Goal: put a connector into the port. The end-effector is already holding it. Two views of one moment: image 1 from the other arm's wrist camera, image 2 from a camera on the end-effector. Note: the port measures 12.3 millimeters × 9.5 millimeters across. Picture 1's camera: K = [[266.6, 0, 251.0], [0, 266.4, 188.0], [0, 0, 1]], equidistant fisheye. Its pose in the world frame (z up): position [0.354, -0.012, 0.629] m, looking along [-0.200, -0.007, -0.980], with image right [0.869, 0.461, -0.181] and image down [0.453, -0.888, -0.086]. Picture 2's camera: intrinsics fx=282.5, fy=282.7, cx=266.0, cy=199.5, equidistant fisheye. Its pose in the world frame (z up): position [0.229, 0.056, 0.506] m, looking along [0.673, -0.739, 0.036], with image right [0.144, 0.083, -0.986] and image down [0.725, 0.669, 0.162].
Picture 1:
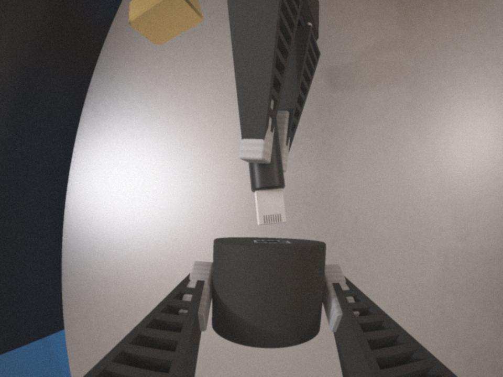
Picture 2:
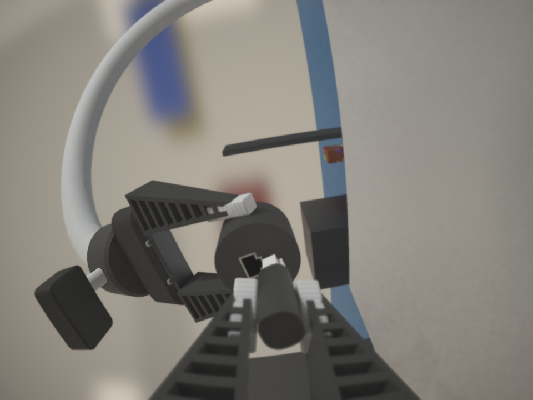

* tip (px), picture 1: (271, 223)
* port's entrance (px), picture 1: (271, 241)
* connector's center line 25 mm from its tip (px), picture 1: (265, 168)
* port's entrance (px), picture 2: (251, 266)
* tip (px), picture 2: (273, 266)
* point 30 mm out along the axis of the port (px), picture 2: (251, 299)
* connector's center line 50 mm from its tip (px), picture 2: (280, 321)
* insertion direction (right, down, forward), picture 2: [-0.05, -0.28, 0.96]
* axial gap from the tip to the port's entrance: 6.9 mm
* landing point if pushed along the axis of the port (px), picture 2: (272, 260)
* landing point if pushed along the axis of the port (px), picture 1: (271, 239)

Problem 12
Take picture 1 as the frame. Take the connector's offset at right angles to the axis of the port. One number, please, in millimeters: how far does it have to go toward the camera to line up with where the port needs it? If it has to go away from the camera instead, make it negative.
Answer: +11.4 mm

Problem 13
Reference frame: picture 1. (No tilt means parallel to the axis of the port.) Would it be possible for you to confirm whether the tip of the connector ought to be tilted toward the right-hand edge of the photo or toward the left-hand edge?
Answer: It ought to be tilted toward the left-hand edge.

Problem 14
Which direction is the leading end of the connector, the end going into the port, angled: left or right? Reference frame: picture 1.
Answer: right

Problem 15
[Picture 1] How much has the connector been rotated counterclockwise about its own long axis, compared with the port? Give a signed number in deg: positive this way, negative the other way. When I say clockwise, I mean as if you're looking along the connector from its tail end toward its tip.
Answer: 4

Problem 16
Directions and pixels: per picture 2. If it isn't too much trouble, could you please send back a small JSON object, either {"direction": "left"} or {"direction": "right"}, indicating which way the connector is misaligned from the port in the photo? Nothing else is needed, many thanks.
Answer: {"direction": "right"}

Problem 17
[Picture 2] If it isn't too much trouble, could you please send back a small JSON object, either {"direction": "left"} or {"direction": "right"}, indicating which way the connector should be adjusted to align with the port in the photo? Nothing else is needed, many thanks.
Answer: {"direction": "left"}
